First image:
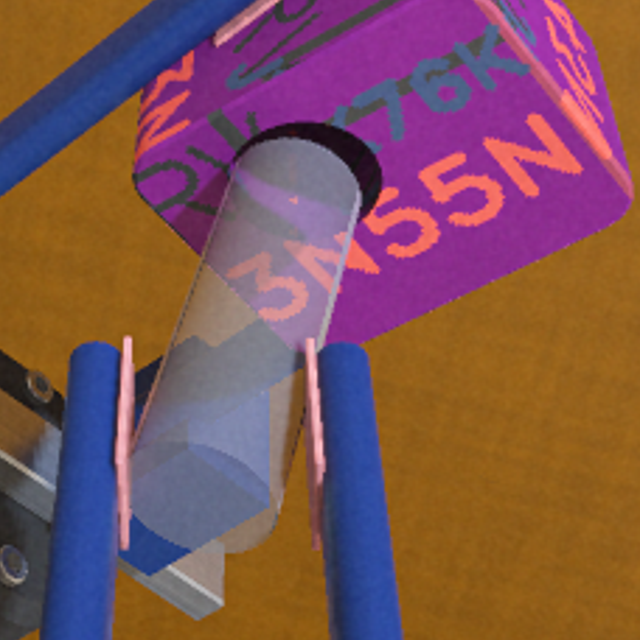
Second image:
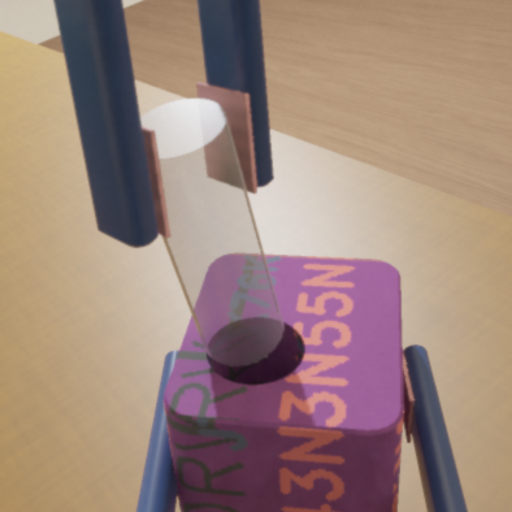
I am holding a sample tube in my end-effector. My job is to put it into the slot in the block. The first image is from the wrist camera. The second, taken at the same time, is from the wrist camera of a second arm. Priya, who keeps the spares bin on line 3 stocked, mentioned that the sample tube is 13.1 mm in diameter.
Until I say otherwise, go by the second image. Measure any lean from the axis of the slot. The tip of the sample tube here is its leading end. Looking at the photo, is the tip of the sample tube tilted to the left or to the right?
To the right.
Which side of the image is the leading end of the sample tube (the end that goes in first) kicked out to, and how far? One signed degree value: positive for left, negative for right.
-10°
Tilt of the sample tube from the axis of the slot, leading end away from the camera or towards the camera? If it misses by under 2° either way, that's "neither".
Away
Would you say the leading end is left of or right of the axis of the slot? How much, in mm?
1.7 mm left
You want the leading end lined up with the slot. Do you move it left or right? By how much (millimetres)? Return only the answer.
1.7 mm right
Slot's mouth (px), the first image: (304, 182)
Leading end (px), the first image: (297, 185)
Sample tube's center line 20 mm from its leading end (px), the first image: (253, 323)
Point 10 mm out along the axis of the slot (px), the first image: (306, 249)
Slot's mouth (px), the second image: (255, 349)
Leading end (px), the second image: (244, 336)
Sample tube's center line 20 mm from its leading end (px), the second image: (214, 244)
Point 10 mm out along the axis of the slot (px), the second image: (252, 299)
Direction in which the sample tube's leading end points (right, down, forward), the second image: [0.20, 0.78, 0.60]
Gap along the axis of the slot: 2.3 mm
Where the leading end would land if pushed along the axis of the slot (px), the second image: (245, 347)
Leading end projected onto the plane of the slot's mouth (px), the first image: (297, 170)
